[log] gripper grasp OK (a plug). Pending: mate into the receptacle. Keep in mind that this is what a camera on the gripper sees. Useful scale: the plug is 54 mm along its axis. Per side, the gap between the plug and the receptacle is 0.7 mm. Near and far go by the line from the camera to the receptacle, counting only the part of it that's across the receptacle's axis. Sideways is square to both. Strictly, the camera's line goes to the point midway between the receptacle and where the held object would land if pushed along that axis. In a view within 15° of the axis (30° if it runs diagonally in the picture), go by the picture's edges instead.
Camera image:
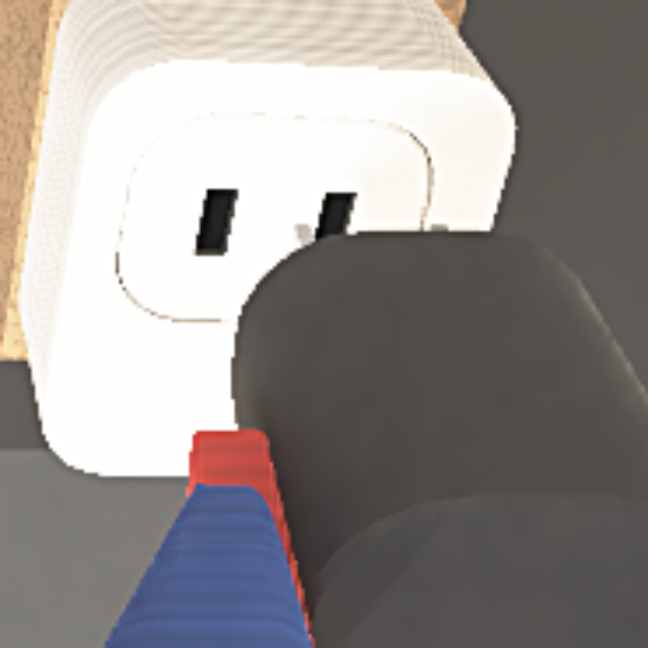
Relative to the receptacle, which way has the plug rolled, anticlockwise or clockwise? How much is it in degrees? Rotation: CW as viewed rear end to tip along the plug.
6 degrees anticlockwise
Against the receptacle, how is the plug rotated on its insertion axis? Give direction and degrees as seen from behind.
Anticlockwise 6°
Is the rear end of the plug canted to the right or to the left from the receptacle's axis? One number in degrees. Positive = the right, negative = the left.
-3
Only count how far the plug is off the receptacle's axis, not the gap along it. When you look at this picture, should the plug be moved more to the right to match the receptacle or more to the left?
left
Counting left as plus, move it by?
7.0 mm
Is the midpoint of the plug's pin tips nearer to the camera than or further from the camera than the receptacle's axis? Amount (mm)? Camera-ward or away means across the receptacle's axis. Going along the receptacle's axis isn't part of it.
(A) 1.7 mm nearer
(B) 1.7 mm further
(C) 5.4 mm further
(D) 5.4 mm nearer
D
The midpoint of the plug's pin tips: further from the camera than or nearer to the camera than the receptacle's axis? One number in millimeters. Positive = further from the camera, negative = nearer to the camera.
-5.4
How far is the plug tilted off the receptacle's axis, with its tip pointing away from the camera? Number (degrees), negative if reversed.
9
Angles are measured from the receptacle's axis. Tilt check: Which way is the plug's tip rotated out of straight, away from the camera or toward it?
The tip is rotated 9° away from the camera.
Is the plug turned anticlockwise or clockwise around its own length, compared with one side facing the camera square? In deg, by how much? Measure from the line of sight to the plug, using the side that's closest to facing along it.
23 degrees clockwise
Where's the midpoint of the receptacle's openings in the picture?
(274, 223)
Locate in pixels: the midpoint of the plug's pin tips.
(366, 251)
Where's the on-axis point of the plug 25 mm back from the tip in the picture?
(426, 405)
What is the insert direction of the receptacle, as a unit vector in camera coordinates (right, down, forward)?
[-0.12, -0.47, 0.88]
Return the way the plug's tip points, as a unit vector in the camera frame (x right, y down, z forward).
[0.00, -0.37, 0.93]
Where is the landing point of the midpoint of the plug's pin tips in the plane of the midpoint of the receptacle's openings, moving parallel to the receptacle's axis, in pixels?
(319, 157)
